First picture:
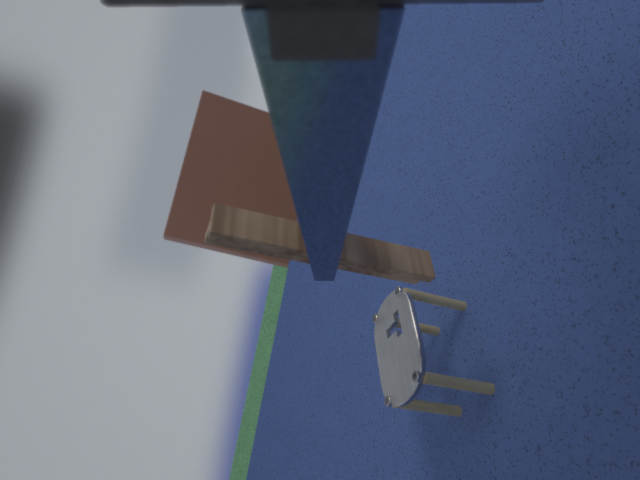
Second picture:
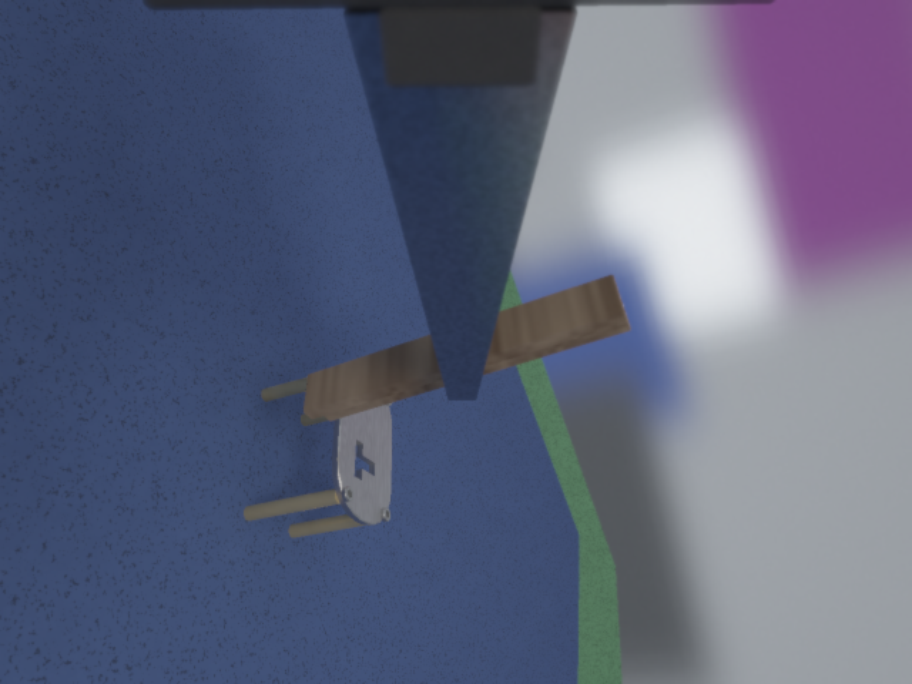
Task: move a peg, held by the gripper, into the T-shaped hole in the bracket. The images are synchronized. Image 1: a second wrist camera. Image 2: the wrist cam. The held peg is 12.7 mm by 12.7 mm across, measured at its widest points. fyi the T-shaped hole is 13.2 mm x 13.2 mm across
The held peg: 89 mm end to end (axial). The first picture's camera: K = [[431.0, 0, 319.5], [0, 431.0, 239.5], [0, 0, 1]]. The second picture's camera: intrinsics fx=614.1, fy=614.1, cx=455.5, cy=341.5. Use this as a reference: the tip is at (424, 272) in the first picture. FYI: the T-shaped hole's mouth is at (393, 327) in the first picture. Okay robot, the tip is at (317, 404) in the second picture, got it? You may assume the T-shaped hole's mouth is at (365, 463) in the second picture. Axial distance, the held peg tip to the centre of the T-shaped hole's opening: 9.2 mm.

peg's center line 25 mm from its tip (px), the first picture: (371, 261)
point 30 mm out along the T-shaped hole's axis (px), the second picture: (444, 447)

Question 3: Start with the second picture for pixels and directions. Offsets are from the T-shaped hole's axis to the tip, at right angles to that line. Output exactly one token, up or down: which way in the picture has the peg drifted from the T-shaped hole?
up
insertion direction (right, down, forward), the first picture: [0.93, 0.24, 0.29]

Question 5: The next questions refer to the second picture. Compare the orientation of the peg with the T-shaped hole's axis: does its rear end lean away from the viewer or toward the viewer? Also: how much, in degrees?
away, 2 degrees

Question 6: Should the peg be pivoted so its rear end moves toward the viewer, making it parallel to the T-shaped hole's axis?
yes

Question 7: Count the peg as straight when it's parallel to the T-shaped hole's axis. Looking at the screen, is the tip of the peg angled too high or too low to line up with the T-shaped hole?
Too low
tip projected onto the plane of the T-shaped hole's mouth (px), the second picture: (290, 411)
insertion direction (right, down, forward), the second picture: [-0.92, 0.25, 0.31]
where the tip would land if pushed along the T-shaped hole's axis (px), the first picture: (443, 277)

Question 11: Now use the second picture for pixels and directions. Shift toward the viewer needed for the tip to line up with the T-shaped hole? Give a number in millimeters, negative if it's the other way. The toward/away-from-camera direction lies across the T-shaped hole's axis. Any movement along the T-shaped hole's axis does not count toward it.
-36.9

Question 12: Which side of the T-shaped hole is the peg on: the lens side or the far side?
the lens side

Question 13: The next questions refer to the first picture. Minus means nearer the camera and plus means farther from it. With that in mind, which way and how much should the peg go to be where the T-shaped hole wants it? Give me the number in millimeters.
+32.8 mm

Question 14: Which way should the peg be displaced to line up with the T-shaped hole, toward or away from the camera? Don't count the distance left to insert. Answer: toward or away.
away
